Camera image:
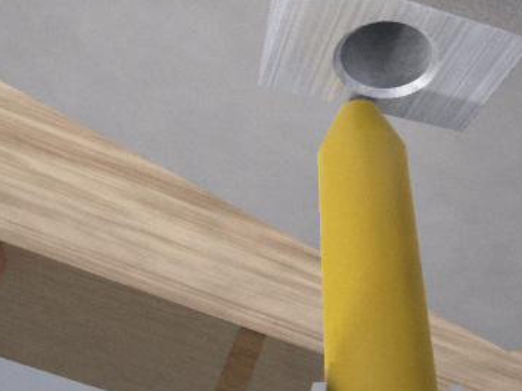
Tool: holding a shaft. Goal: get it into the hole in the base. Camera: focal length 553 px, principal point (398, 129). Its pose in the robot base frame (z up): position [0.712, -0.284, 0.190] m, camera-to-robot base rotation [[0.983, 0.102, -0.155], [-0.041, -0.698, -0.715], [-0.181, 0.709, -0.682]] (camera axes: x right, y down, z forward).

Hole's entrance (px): (386, 62)
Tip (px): (358, 110)
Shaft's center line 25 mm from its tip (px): (365, 186)
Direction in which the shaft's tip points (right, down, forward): [-0.11, -0.84, 0.53]
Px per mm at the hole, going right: 3.7
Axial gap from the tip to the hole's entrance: 1.9 mm
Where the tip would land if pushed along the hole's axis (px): (358, 105)
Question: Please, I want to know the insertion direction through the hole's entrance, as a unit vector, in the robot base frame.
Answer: [-0.22, 0.10, -0.97]
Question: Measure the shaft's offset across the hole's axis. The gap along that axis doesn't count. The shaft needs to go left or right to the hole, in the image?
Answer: Right
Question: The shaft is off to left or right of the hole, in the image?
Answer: Left
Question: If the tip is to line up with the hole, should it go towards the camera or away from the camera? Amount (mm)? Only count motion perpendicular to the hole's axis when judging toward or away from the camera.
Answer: 17.5 mm towards
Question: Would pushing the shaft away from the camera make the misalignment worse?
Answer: Yes
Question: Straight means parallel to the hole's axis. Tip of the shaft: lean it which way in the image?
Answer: Right
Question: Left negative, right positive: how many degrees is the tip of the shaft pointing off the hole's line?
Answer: -3.9°
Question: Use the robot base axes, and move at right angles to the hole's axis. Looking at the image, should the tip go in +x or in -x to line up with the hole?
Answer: +x
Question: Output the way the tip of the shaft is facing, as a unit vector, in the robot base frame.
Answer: [-0.27, 0.21, -0.94]
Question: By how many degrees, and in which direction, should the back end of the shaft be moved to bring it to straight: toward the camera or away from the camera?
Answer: 5.9°, toward the camera
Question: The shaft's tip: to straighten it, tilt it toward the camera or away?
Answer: Away, by 5.9°.
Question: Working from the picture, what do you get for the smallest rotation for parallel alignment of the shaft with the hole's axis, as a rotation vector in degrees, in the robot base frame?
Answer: [-6, -3, 1]
